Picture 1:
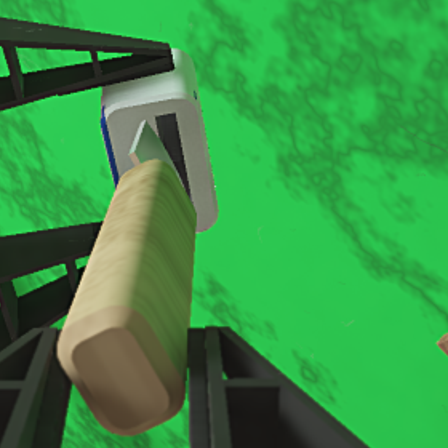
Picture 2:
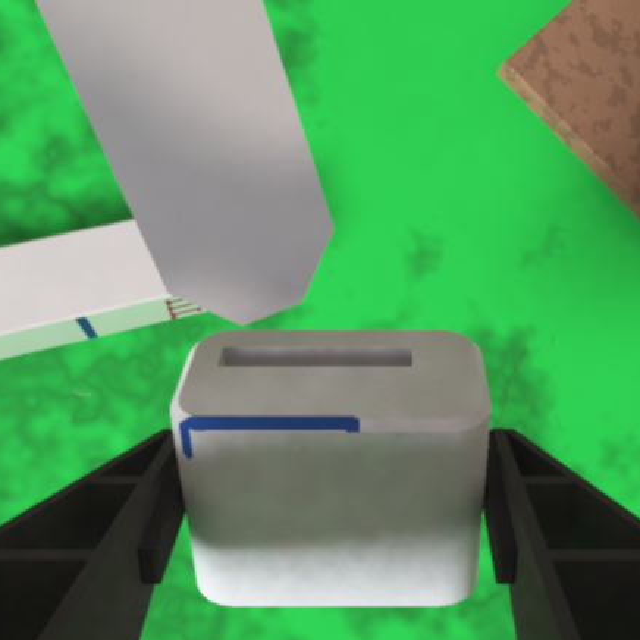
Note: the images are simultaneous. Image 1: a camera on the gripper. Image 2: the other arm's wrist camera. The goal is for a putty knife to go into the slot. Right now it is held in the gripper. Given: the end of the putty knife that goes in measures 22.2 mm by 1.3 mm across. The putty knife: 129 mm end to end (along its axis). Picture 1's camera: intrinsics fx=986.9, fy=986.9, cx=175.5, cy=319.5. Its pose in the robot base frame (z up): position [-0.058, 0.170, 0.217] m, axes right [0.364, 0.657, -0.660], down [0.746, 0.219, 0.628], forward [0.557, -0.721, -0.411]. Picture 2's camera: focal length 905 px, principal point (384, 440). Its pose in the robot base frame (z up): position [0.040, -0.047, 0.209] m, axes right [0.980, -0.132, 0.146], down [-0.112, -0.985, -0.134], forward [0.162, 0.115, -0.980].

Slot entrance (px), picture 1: (174, 161)
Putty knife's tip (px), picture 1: (167, 155)
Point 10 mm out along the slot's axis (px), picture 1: (176, 179)
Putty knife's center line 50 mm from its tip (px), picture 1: (156, 209)
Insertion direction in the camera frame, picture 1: [-0.05, -0.58, 0.81]
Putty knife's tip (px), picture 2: (271, 313)
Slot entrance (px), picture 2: (316, 356)
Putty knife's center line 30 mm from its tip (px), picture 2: (183, 81)
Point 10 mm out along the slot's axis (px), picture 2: (313, 289)
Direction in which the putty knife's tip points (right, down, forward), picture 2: [0.25, 0.77, 0.58]
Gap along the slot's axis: 7.1 mm
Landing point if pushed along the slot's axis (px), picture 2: (275, 360)
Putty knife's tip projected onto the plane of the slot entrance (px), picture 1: (166, 142)

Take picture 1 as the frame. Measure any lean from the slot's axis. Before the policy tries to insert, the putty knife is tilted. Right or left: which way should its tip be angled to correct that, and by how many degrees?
Left, 4 degrees

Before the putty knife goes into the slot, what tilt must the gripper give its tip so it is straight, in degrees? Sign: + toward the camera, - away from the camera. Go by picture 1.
+14°

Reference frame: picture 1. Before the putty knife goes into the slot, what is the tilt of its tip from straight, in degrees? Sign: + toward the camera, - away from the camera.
-14°

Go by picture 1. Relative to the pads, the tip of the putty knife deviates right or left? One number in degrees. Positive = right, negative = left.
+2

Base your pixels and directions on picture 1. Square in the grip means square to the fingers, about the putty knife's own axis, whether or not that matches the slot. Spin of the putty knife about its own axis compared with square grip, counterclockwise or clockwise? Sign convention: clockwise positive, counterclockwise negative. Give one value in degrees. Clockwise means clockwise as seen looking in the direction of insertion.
-28

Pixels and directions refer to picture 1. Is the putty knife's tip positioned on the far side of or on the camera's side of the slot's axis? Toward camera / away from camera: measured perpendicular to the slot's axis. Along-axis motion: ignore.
Camera's side

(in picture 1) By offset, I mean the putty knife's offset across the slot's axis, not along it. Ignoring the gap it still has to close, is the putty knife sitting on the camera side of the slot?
Yes

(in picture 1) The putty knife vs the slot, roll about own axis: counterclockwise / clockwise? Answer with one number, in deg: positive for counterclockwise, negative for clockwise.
+18

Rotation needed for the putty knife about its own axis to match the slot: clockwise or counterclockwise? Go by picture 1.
Clockwise

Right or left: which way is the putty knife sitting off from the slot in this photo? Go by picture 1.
left

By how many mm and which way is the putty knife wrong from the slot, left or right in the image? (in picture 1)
1.6 mm left

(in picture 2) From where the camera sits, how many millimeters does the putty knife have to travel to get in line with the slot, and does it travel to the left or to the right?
5.6 mm, to the right

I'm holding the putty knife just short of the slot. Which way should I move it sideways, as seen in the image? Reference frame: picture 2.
Right.
